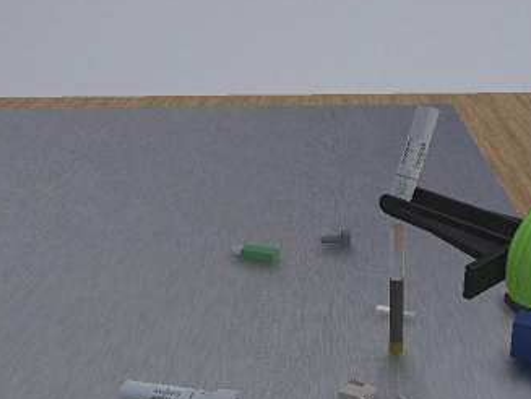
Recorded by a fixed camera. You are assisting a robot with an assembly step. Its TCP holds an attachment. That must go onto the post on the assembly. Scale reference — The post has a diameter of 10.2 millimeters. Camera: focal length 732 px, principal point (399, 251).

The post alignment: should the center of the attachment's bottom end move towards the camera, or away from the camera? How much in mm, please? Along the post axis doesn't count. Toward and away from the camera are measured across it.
Unclear from this view: probably between 9 mm towards and 5 mm away. I'd look again from closer, or from another side.

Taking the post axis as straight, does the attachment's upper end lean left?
No

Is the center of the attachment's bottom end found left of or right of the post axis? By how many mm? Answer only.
Left, 3 mm

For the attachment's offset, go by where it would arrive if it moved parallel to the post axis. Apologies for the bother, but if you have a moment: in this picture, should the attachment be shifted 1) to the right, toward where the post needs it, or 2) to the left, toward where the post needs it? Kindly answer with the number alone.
1

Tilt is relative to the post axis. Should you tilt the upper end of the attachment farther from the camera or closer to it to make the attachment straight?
closer

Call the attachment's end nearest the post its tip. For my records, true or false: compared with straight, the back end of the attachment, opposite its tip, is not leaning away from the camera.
False

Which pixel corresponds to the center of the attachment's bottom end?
(393, 218)

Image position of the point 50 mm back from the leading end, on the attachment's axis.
(413, 155)

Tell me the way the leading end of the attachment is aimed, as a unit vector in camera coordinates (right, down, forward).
[-0.30, 0.95, 0.08]

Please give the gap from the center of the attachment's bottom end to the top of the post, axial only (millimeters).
7 mm

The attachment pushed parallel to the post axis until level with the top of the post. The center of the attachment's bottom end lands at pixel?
(393, 227)

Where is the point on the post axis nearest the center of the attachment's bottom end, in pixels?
(397, 217)

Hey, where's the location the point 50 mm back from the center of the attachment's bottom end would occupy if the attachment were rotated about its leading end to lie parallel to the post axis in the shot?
(394, 155)
